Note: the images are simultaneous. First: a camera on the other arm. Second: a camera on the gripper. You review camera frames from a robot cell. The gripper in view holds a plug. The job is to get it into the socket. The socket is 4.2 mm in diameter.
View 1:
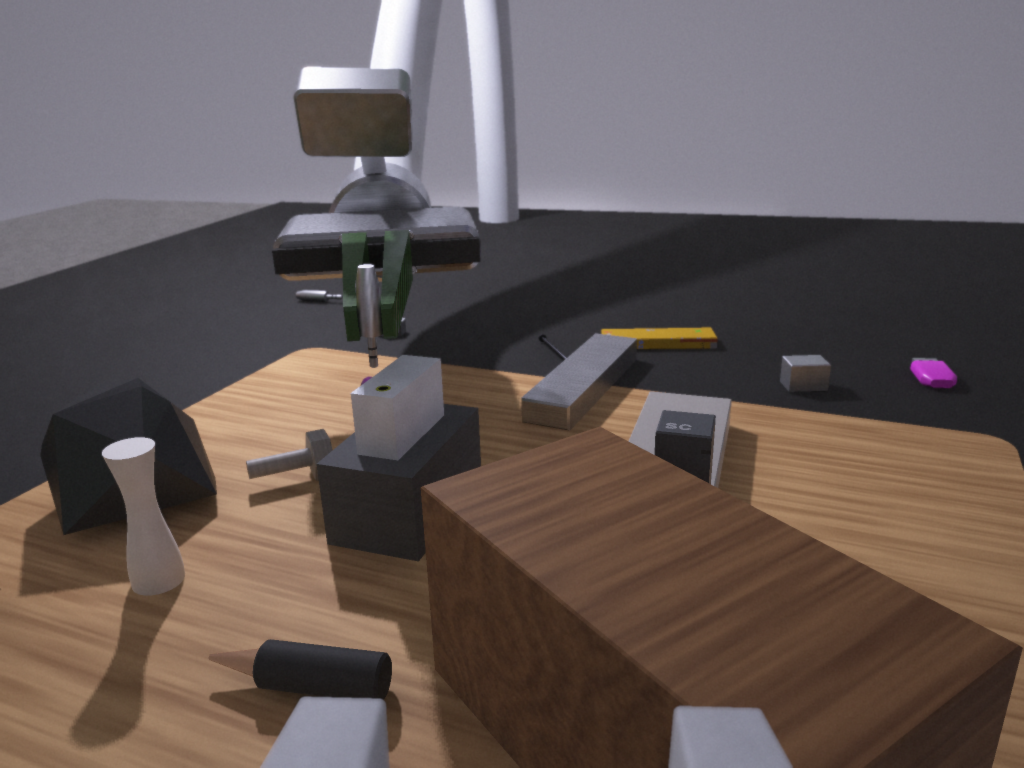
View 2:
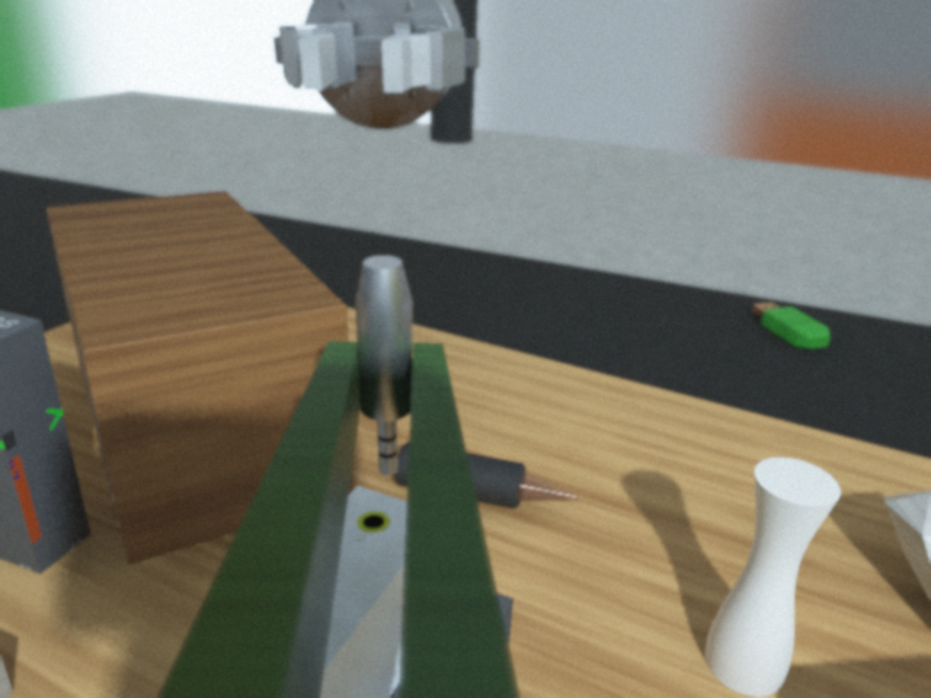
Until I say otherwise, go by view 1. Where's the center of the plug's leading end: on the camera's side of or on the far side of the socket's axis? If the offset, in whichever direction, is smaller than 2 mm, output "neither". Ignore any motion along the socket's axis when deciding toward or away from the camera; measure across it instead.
neither
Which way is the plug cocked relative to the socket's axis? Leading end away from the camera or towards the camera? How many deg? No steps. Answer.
0.4° towards
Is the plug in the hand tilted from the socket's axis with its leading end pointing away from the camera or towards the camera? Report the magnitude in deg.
0.4° towards
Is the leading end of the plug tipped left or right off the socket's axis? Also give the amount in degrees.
0.8° left
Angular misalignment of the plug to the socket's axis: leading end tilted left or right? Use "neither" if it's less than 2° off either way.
neither
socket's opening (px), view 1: [383, 388]
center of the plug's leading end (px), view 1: [374, 366]
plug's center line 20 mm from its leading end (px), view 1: [370, 319]
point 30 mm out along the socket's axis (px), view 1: [376, 318]
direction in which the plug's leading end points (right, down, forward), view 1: [0.01, 0.93, 0.37]
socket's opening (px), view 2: [373, 521]
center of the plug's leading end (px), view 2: [388, 471]
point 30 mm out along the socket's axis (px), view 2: [370, 383]
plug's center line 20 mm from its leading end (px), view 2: [385, 377]
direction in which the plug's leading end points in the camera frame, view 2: [-0.03, 0.89, 0.45]
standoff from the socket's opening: 10.3 mm
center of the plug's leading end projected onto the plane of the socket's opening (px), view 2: [388, 516]
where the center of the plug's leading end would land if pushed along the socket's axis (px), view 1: [376, 390]
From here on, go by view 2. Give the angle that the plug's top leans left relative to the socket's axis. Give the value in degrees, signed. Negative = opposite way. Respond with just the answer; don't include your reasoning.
0.8
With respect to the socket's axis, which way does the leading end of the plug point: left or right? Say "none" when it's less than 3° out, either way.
none
